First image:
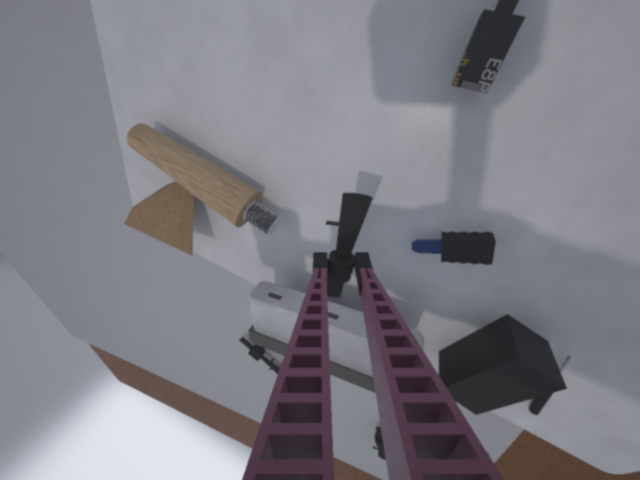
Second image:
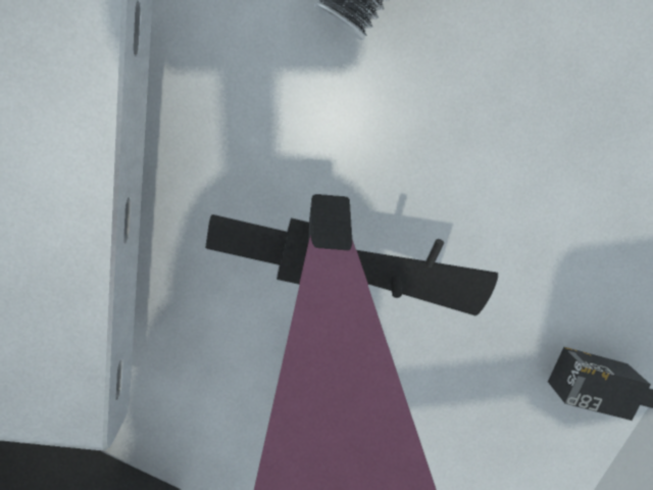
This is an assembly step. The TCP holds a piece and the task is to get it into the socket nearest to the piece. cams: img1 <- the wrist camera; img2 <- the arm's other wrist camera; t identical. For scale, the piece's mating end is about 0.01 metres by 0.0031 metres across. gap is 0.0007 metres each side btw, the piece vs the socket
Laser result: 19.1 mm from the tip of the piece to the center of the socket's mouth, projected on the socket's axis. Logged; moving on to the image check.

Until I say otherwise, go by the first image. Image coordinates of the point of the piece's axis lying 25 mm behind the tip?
[340, 266]
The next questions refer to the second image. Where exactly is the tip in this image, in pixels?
[208, 231]
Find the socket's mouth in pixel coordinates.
[127, 220]
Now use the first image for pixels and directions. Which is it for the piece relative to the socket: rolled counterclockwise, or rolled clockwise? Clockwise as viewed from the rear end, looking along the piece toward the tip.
Counterclockwise
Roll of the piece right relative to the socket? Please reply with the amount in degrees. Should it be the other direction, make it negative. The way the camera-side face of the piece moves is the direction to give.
+21
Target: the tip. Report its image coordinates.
[332, 295]
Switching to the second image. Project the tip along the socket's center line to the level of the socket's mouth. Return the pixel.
[127, 220]
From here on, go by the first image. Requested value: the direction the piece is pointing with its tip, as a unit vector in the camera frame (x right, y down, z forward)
[-0.14, 0.80, 0.59]
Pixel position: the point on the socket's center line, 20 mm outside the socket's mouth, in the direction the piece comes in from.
[333, 294]
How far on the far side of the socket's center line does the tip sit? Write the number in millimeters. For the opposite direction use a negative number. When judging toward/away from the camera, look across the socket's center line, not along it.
-0.2
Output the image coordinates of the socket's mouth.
[330, 314]
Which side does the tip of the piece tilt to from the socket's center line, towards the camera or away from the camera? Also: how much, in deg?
1 deg away
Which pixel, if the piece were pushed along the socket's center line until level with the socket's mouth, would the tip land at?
[330, 315]
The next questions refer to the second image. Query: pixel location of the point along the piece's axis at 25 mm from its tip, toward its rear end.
[309, 254]
